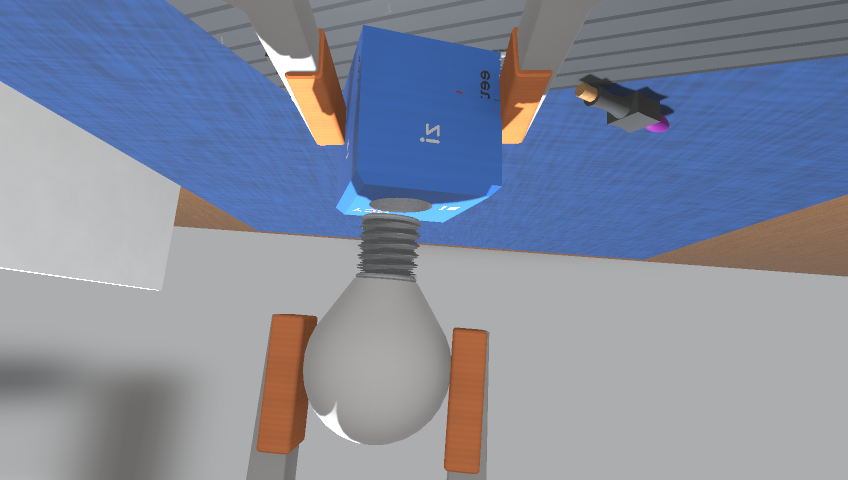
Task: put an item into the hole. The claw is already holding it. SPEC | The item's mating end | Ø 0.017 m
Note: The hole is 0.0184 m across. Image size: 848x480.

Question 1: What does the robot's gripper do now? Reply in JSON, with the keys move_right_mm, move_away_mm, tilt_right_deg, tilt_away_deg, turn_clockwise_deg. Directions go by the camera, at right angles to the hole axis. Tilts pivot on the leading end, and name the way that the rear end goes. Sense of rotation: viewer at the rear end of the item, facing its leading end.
{"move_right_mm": 2.5, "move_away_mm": 6.6, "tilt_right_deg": 3, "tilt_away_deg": -2, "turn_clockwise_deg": 0}
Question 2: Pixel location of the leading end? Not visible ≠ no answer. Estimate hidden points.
(391, 218)
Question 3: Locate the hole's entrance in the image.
(400, 205)
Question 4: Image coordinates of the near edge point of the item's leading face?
(391, 213)
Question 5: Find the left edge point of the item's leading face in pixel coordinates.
(363, 216)
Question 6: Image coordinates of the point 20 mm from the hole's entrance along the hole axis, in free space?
(398, 274)
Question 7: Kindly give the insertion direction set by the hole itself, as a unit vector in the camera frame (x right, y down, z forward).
[0.02, -0.99, 0.16]
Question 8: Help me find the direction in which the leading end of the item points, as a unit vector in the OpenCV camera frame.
[0.08, -0.99, 0.14]
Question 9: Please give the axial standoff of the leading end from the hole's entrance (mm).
5.4 mm
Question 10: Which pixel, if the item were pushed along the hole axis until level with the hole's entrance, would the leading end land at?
(392, 199)
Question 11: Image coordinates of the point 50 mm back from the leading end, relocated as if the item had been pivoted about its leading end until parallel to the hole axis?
(385, 409)
